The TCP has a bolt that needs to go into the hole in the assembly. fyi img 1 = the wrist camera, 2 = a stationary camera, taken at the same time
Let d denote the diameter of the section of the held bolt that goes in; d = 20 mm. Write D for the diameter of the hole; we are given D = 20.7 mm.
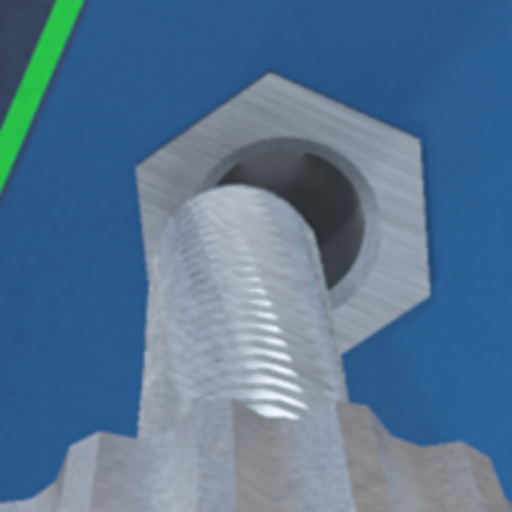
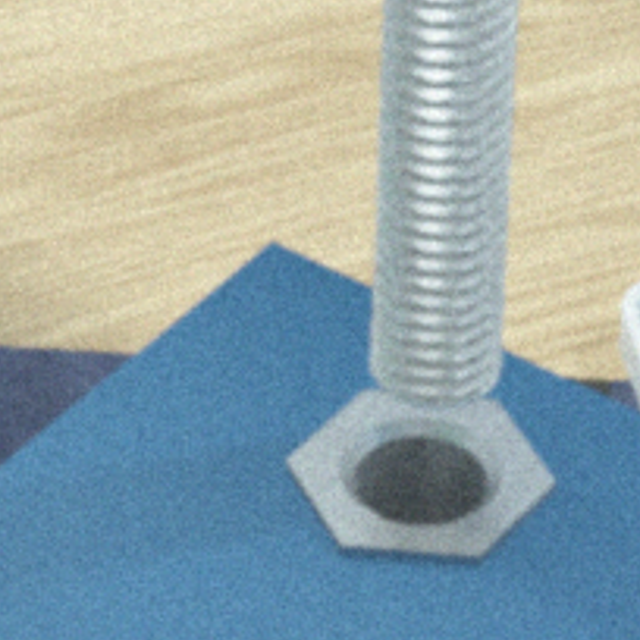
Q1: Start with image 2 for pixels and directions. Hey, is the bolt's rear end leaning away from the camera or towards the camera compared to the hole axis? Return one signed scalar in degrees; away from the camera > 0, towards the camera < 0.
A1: 0.0
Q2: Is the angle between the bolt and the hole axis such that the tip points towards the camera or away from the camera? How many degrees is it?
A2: 0.0°
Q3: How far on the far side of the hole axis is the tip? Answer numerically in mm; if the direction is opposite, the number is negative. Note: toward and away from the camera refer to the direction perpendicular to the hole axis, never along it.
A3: 6.2
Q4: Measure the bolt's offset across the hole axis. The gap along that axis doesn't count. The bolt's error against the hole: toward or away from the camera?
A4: Away
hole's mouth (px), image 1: (284, 232)
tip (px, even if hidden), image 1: (235, 261)
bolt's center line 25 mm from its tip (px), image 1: (240, 333)
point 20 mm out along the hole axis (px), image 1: (292, 281)
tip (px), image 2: (435, 370)
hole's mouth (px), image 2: (420, 471)
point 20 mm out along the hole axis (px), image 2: (424, 370)
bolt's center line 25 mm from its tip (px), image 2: (441, 240)
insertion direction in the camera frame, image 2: [-0.02, 0.82, 0.58]
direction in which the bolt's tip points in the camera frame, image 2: [-0.02, 0.82, 0.58]
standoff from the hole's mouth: 14.7 mm
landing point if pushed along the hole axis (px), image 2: (433, 444)
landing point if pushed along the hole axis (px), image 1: (233, 226)
